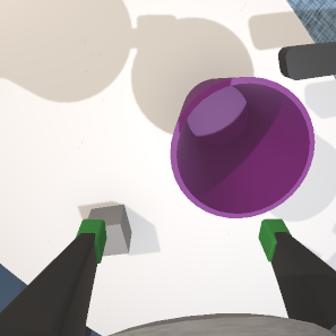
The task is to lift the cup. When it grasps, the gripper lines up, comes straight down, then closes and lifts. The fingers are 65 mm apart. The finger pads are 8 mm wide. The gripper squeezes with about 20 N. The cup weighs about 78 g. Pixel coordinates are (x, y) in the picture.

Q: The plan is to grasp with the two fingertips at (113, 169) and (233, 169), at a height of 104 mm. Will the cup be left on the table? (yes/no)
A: yes
